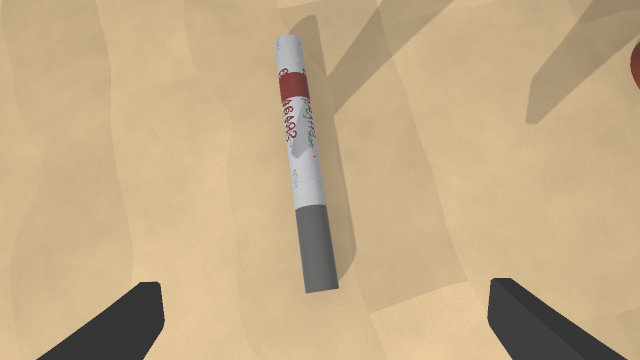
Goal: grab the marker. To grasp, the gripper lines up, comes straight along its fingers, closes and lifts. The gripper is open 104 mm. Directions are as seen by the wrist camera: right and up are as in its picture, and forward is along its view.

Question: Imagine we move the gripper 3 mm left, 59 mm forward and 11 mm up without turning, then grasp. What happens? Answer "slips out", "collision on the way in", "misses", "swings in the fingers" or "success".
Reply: success

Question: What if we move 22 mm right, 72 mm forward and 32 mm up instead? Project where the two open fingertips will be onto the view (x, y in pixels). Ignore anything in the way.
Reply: [265, 193] and [465, 190]

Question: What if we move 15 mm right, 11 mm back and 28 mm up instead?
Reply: [196, 219] and [559, 215]

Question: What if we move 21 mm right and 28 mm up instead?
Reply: [229, 215] and [555, 211]

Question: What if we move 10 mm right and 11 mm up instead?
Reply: [194, 269] and [521, 265]

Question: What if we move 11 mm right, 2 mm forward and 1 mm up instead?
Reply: [200, 297] and [520, 294]

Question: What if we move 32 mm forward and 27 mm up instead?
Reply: [197, 210] and [451, 206]

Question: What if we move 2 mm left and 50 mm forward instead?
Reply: [205, 265] and [433, 262]

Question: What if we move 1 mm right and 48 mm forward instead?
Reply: [211, 267] and [441, 264]
